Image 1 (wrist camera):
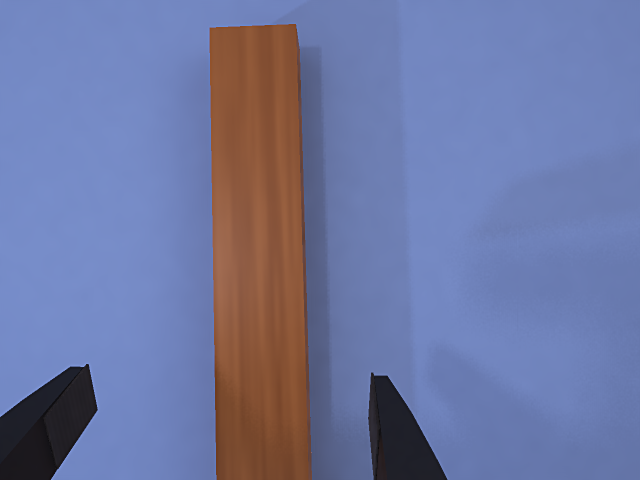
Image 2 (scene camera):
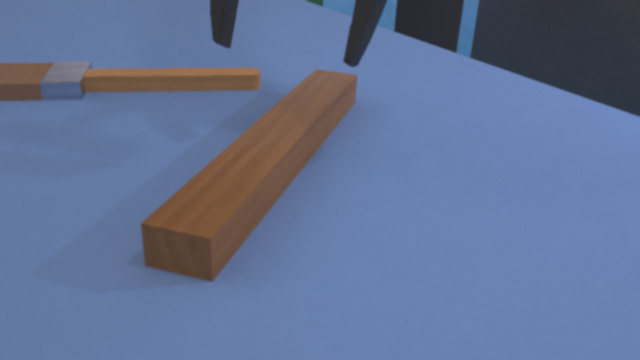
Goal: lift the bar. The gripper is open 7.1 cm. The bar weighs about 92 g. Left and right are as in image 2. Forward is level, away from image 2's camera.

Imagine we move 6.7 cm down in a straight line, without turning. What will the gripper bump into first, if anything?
The table
